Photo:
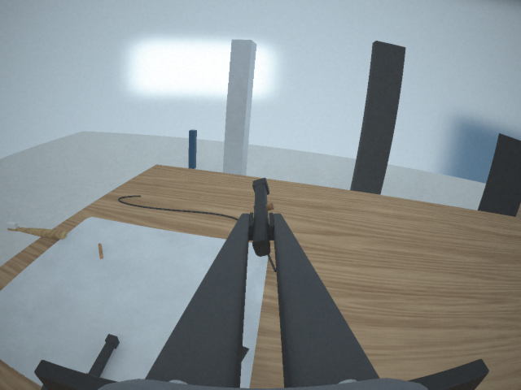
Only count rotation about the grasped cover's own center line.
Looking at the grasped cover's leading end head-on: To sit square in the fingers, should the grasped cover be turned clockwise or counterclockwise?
Counterclockwise
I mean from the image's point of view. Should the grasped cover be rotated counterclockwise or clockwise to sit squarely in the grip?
Clockwise
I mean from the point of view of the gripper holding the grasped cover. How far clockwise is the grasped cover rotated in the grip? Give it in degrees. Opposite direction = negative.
-16.9
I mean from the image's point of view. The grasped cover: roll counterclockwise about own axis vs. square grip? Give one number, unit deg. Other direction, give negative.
+16.9
